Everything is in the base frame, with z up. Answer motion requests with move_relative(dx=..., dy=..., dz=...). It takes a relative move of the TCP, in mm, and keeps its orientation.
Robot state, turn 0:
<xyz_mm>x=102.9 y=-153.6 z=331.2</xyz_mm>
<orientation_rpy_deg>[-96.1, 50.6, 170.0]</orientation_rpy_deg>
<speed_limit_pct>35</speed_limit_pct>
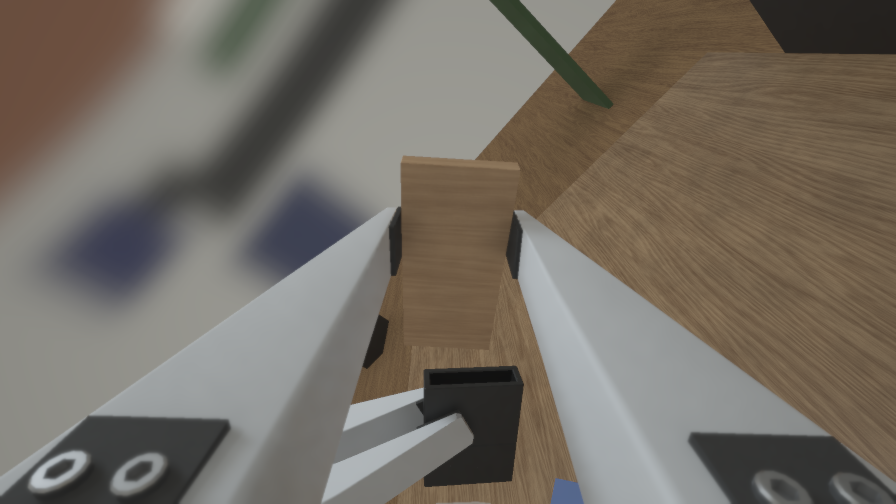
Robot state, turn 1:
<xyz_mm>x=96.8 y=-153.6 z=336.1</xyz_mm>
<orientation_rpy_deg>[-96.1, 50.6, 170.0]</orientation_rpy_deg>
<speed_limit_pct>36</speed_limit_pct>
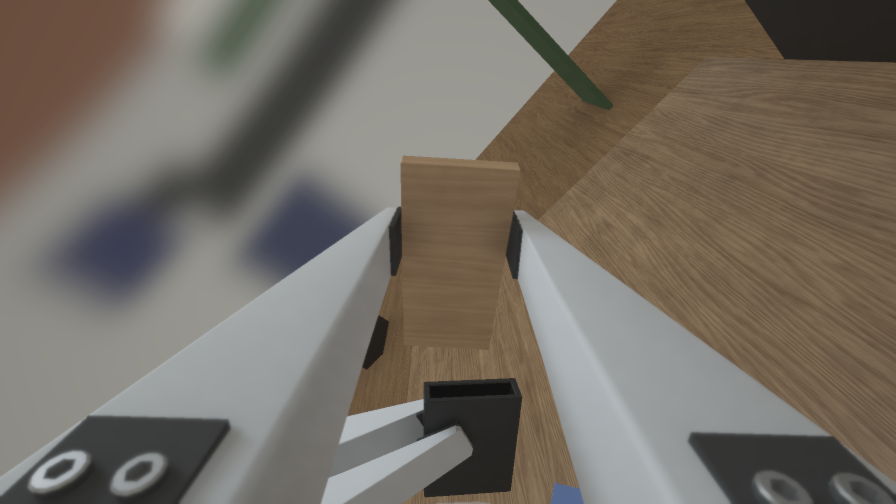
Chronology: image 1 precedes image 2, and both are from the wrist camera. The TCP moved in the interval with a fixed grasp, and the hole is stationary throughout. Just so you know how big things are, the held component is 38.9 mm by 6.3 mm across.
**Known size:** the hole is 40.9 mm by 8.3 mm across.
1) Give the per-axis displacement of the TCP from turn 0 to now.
x=-6.1 y=0.0 z=4.9
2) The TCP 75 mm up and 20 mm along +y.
move_relative(dx=0.0, dy=20.0, dz=75.0)
